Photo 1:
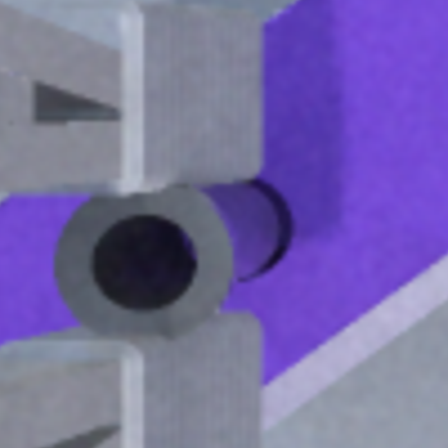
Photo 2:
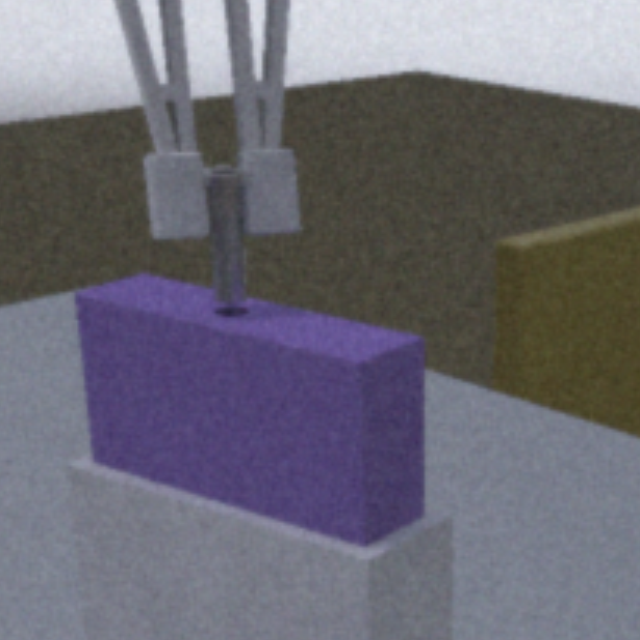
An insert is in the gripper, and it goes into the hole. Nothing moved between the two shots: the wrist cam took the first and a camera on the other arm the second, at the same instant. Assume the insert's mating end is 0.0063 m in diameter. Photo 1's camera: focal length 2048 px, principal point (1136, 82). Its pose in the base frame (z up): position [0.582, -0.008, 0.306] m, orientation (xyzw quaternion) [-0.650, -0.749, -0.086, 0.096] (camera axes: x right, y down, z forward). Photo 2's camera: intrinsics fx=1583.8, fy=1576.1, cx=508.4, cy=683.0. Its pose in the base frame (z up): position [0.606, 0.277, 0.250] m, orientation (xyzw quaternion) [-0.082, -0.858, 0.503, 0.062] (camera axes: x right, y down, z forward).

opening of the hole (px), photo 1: (235, 227)
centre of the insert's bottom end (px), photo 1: (225, 230)
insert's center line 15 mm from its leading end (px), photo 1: (178, 249)
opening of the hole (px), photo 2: (231, 311)
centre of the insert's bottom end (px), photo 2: (230, 299)
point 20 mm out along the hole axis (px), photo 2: (224, 205)
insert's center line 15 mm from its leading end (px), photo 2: (225, 220)
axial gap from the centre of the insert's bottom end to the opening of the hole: 2 mm
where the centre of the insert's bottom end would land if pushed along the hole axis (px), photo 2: (231, 311)
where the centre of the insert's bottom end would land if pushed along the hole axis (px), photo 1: (231, 227)
